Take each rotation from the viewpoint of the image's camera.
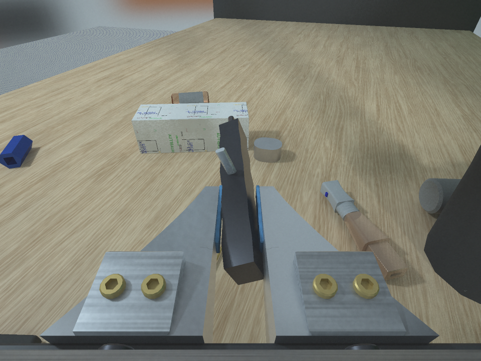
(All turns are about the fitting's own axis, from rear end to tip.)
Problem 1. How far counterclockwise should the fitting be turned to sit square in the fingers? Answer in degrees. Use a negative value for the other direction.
-20
